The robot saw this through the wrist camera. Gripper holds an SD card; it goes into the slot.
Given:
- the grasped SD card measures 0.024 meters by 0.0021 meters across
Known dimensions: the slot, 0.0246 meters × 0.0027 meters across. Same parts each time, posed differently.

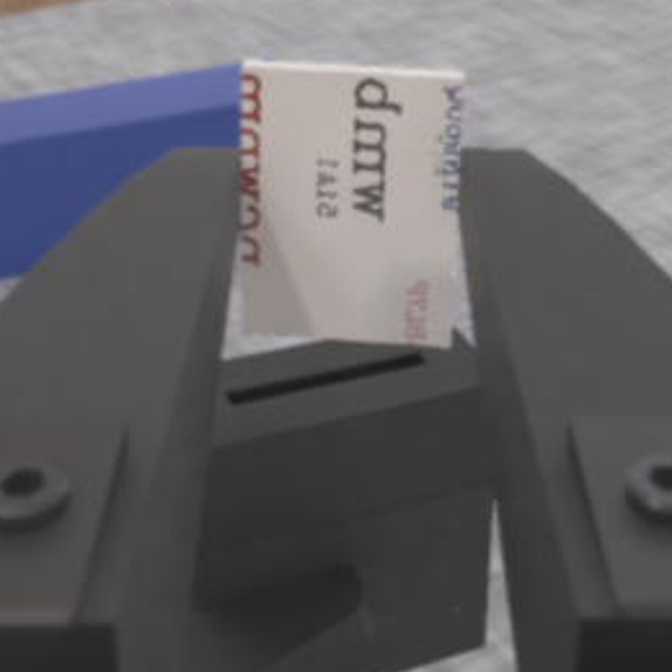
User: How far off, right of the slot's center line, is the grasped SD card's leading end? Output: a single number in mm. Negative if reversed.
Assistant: 2
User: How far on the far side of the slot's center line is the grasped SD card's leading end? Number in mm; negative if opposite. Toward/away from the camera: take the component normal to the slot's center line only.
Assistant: -4
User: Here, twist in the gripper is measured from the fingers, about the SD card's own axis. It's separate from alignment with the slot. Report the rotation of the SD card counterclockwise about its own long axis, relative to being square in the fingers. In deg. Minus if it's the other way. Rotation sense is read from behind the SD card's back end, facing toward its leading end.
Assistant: -7
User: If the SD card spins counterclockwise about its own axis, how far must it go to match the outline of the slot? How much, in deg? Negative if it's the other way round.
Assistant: 28
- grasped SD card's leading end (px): (346, 336)
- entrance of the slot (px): (328, 377)
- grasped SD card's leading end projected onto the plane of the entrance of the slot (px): (345, 395)

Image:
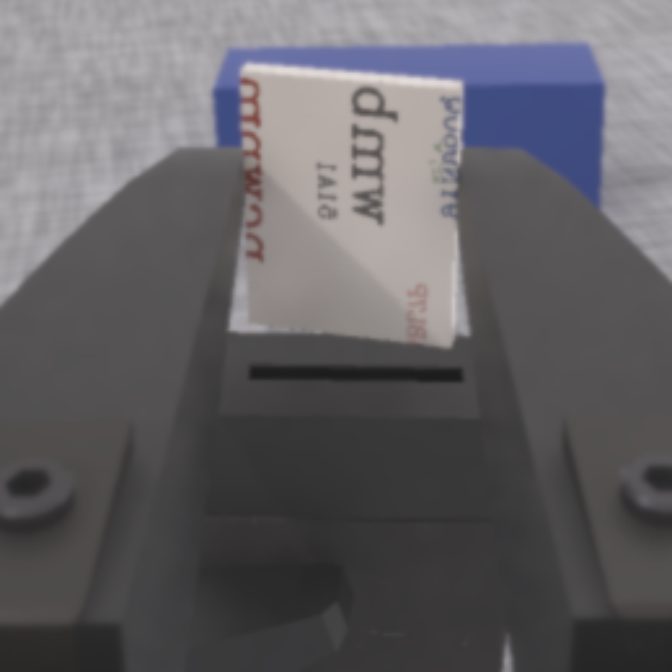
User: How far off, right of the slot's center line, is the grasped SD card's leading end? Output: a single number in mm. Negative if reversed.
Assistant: -1
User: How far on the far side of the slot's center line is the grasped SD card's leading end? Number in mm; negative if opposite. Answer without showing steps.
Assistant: 2
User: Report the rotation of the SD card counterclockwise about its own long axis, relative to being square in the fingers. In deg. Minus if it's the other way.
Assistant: -13
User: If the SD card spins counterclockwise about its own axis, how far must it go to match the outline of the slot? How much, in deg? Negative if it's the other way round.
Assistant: 14
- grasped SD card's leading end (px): (350, 332)
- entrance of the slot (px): (356, 372)
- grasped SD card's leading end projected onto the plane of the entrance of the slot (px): (348, 364)

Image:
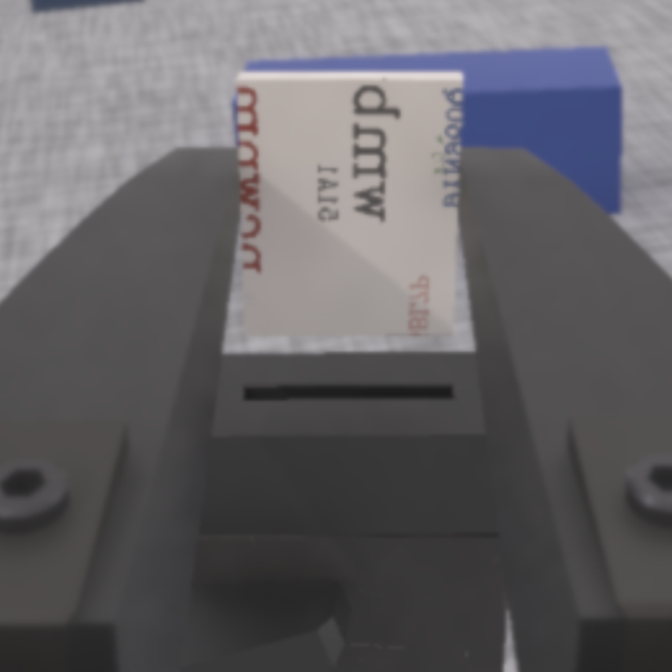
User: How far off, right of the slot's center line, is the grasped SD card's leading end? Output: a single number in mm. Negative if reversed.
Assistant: 0
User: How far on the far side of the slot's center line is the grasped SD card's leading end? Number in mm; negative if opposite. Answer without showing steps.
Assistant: 0
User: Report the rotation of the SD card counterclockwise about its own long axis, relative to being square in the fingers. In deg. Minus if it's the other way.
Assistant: 0
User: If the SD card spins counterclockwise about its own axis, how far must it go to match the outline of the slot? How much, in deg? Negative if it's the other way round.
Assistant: 0
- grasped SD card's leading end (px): (349, 332)
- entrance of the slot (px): (349, 391)
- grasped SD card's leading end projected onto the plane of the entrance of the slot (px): (349, 391)

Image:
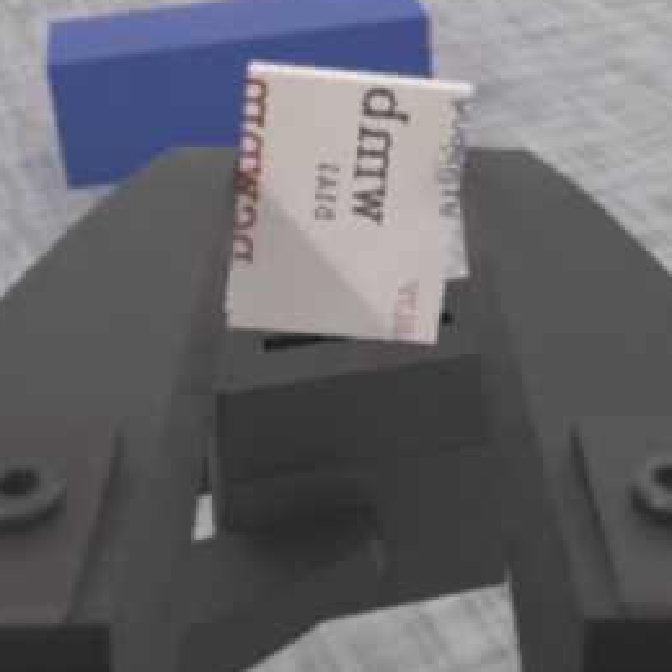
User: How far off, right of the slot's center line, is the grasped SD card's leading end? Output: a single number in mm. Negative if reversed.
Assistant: -3
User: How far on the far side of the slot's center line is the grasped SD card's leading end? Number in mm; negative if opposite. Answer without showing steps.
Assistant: -12
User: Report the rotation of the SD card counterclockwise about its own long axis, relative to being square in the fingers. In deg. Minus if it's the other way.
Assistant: 0
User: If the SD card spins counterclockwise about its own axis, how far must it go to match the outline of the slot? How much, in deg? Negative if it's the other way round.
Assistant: 13
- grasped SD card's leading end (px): (332, 330)
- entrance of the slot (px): (359, 330)
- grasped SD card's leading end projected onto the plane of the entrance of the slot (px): (333, 389)

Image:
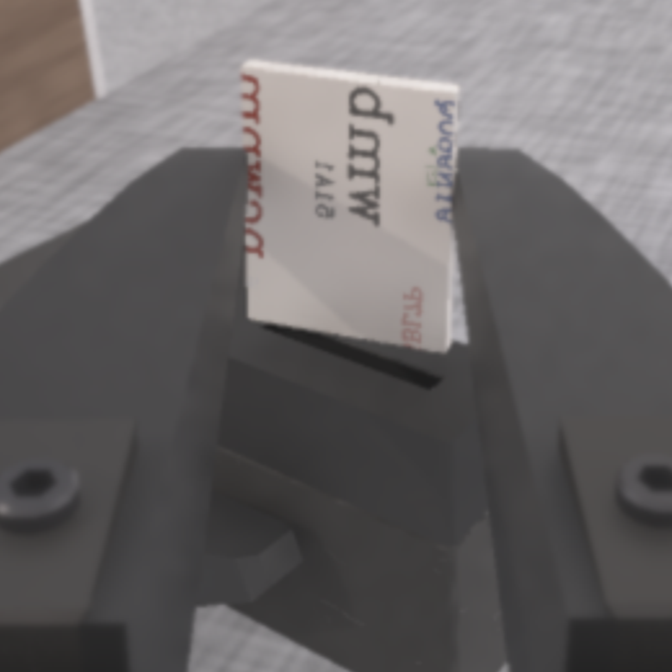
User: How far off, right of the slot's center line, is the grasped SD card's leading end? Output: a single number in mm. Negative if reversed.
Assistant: 0
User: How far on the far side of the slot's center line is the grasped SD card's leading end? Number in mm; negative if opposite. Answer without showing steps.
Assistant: 0
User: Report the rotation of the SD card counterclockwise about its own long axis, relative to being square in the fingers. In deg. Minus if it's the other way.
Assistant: -18
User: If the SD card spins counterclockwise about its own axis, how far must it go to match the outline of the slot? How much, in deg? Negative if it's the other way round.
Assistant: -18
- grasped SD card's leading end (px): (347, 332)
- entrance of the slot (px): (348, 350)
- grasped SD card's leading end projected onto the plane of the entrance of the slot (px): (349, 350)

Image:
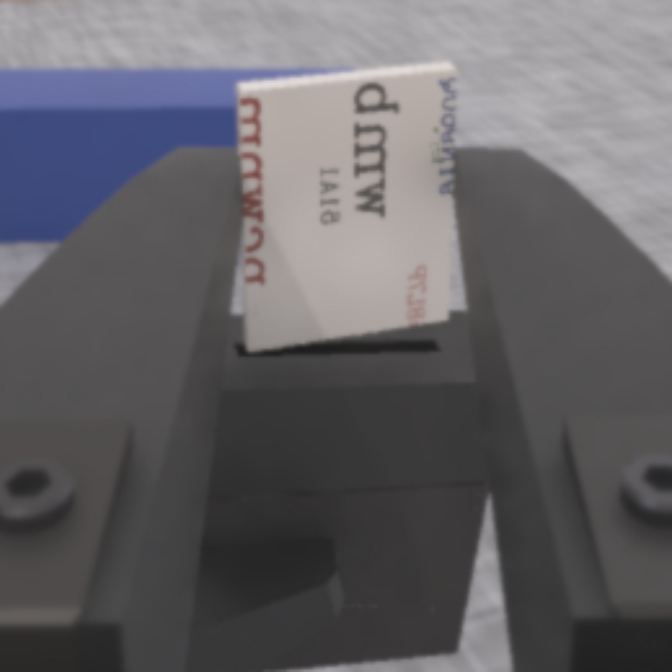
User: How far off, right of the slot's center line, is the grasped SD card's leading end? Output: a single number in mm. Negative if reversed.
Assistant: 1
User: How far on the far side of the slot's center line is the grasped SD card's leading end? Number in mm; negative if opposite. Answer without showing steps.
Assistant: -2
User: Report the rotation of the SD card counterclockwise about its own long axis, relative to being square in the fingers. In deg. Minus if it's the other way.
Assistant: 16
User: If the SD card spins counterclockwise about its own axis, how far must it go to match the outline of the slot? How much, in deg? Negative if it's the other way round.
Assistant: -2
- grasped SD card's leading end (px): (348, 332)
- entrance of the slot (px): (339, 347)
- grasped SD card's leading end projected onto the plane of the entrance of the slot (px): (344, 357)

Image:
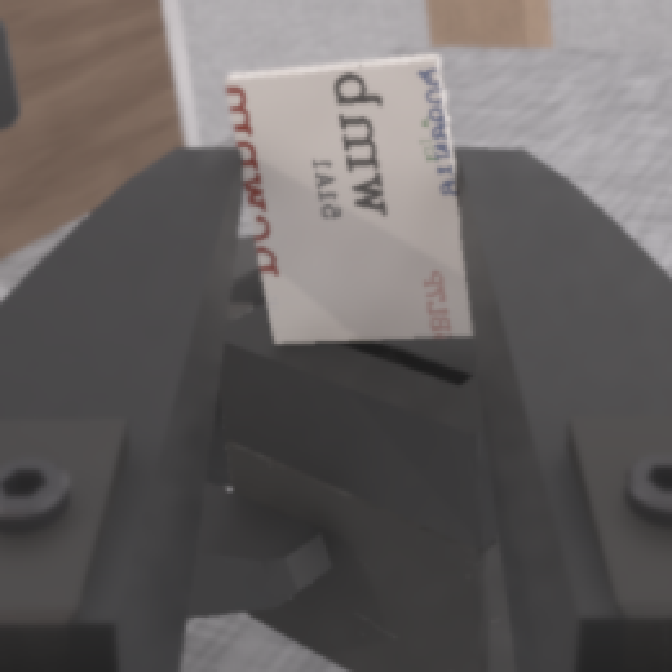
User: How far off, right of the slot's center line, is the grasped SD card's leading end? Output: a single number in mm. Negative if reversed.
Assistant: 0
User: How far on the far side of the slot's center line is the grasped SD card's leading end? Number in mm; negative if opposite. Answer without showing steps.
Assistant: 0
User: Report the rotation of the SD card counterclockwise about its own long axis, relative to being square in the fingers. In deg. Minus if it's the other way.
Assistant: -15
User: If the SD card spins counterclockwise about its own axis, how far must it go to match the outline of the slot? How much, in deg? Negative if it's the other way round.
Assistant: -25
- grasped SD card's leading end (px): (376, 336)
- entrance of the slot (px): (378, 348)
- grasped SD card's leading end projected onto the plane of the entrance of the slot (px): (377, 347)

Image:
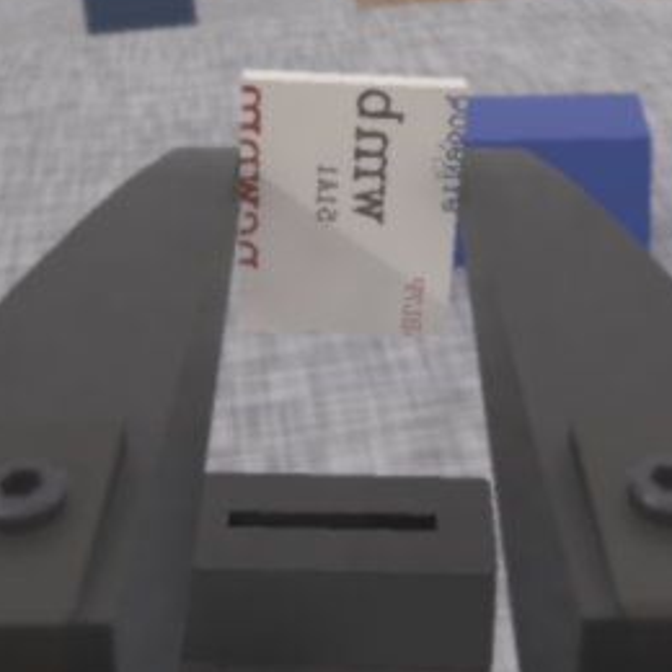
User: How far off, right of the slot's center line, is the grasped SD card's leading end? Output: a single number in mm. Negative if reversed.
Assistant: 1
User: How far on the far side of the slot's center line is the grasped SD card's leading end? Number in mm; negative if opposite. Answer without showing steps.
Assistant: 6
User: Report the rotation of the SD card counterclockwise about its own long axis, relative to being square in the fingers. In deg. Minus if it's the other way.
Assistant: 0
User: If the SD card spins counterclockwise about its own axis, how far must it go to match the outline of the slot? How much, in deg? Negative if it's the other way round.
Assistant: -2
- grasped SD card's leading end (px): (342, 329)
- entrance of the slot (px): (331, 519)
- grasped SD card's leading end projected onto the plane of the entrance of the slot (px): (342, 485)
